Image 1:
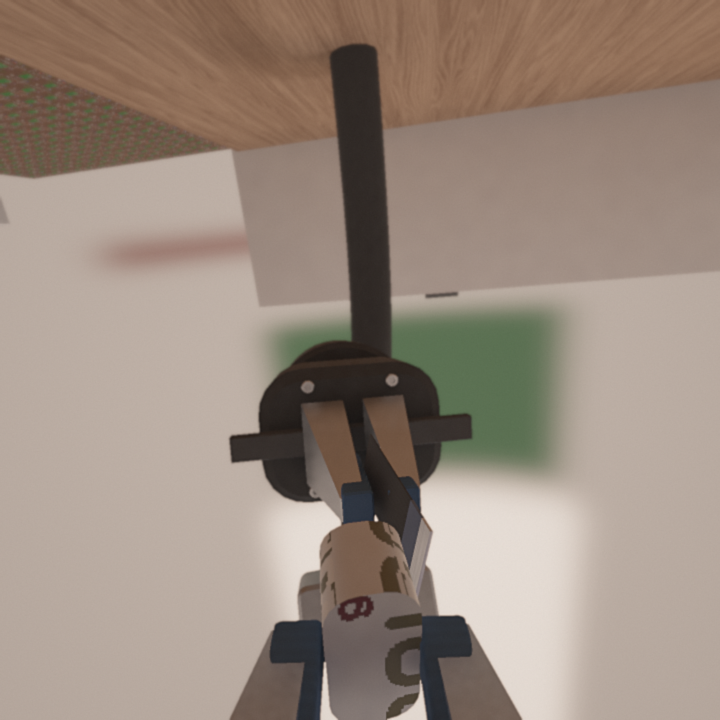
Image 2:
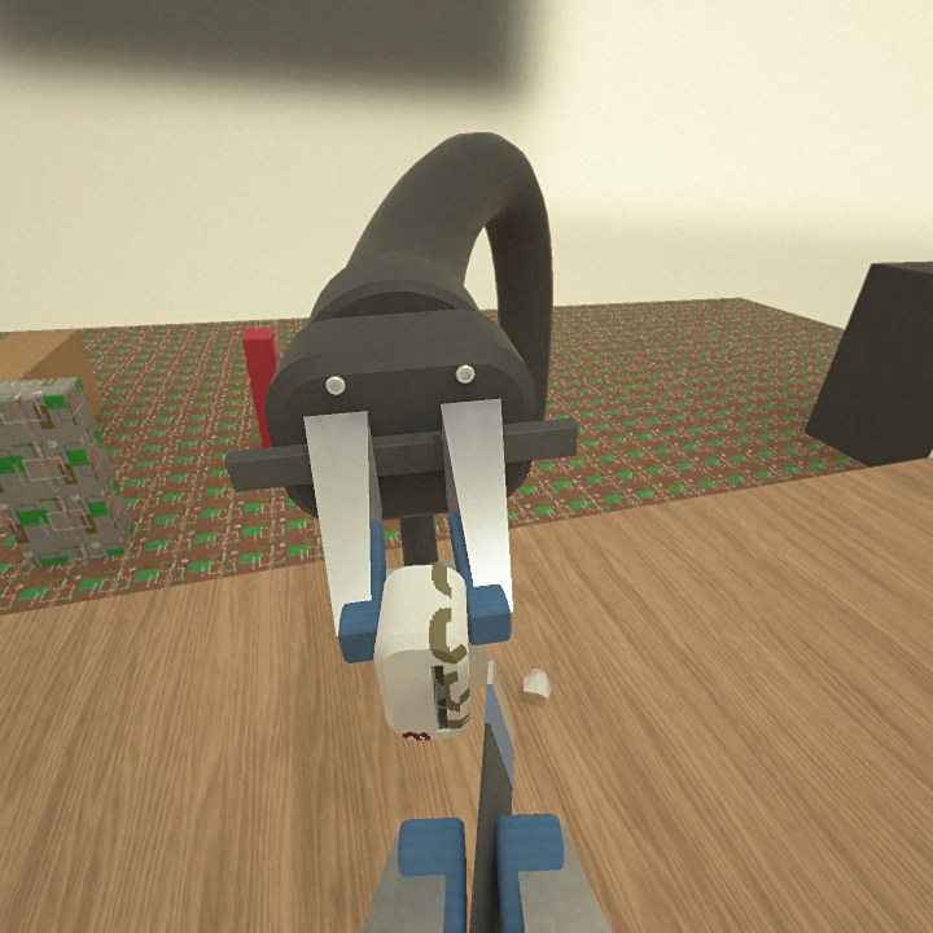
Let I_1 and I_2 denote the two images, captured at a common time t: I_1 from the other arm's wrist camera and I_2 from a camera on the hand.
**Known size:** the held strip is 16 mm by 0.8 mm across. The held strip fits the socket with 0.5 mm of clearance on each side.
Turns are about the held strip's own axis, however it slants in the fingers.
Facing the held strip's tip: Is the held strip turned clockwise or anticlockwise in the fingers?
Clockwise
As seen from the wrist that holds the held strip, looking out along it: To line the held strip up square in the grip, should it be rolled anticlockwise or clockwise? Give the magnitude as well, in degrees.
Clockwise, 12 deg
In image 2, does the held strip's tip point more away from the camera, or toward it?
Away
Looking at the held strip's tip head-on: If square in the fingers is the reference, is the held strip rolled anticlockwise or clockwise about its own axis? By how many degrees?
Clockwise, 12 deg
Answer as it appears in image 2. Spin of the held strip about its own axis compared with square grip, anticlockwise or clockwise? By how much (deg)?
Anticlockwise, 12 deg
